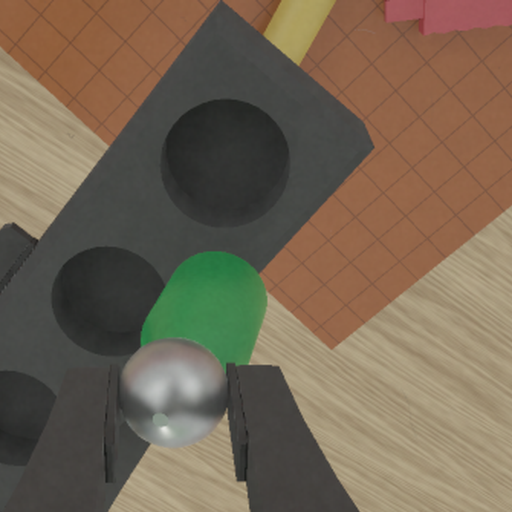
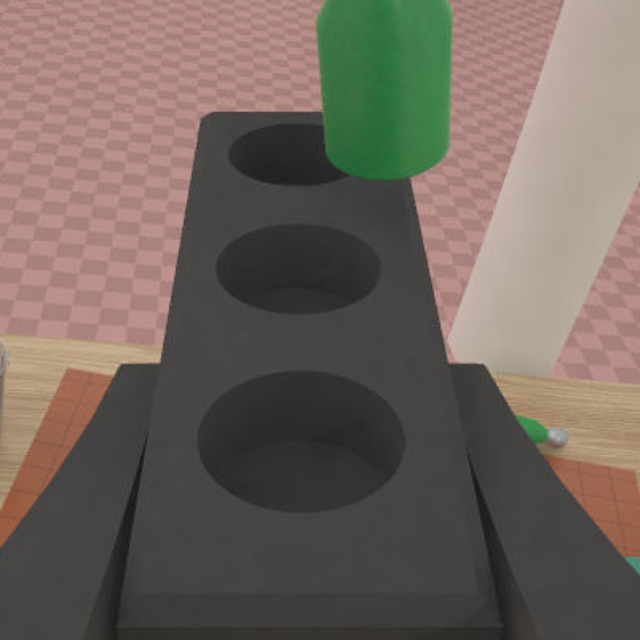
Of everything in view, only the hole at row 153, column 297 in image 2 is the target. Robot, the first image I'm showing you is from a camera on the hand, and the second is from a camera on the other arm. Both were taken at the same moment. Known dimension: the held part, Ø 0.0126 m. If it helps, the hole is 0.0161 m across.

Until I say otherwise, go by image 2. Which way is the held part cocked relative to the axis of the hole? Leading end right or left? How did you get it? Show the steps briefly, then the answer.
Leading end at (387, 149)
10 mm back along its center line: (384, 57)
If it were straight, that would be at (394, 52)
The difference has a component of 9.7 px left
At about 10.48 px/mm, that's 9.7 / 10.48 = 0.9 mm
Its rear end leans asin(0.9 / 10) = 5° that way, so its leading end points right
Final answer: Right
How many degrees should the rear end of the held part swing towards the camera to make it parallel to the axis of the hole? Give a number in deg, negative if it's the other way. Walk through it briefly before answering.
Leading end at (387, 149)
10 mm back along its center line: (384, 57)
If it were straight, that would be at (394, 52)
The difference has a component of 3.9 px closer to the camera
At about 3.91 px/mm, that's 3.9 / 3.91 = 1.0 mm
Its rear end leans asin(1.0 / 10) = 6° that way, so its leading end points farther from the camera
Final answer: -6
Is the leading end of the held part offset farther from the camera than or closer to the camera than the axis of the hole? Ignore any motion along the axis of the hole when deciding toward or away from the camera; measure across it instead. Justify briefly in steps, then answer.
Image 2: leading end at (387, 149), hole at (297, 153)
Image 1: leading end at (217, 297), hole at (224, 165)
Let g be the gap along the axis, d the offset away from image 2's camera, and s the offset to the right in image 2
s ≈ 9.8 mm
In image 2 it looks 0.4 mm out along the axis: 0.9 g + 0.44 d - 0.02 s = 0.4
In image 1 it looks 16.1 mm out along the axis: 0.25 g - 0.8 d + 0.55 s = 16.1
Solving: g = 6.3 mm, d = -11.4 mm
Final answer: Closer
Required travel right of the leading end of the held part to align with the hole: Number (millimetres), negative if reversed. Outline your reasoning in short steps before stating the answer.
Leading end at (387, 149), hole at (297, 153)
Gap along the axis ≈ 6.3 mm
Pushed straight in, it lands at (383, 203)
Its miss has a component of 88.1 px right
Scale that way ≈ 8.96 px/mm
Offset = 88.1 / 8.96 = 9.8 mm
Final answer: -9.8
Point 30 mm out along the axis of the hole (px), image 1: (212, 246)
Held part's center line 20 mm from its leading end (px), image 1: (183, 370)
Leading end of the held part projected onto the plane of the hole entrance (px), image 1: (220, 279)
